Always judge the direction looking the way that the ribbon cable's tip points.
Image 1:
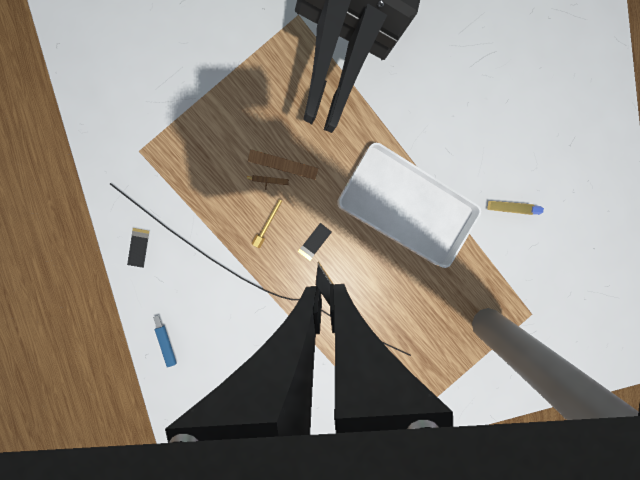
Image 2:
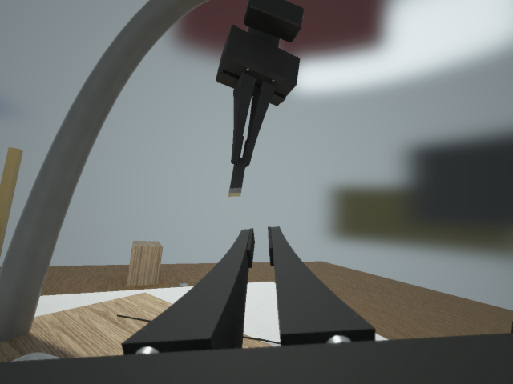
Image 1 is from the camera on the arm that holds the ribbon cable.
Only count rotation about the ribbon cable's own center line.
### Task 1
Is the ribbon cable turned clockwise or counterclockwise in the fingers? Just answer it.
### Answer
Counterclockwise
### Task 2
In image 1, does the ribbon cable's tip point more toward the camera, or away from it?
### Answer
Away
